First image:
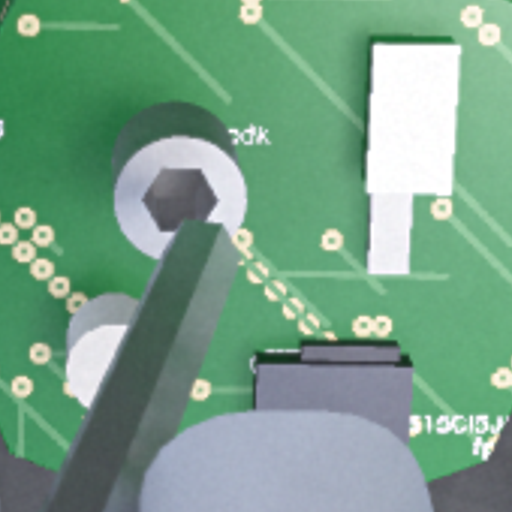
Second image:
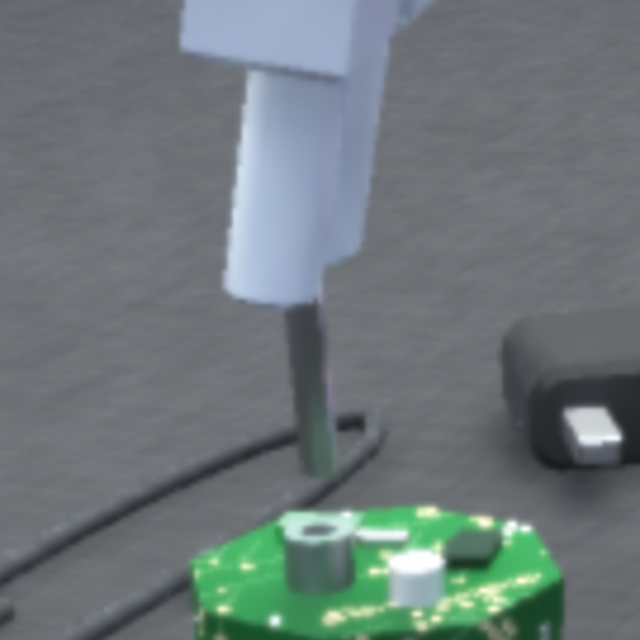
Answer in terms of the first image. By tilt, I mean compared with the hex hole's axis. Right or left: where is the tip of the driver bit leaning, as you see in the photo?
right

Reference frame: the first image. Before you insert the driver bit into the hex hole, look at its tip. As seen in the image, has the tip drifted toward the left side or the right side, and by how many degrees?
The right side, 14 degrees

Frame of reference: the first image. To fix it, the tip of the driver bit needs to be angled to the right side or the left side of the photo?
It needs to be angled to the left side.

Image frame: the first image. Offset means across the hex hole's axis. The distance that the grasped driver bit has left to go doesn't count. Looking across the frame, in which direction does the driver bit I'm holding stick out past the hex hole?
To the right.

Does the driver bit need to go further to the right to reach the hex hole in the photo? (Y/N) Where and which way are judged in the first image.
N

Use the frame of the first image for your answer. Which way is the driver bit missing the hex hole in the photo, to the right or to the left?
It's missing it to the right.
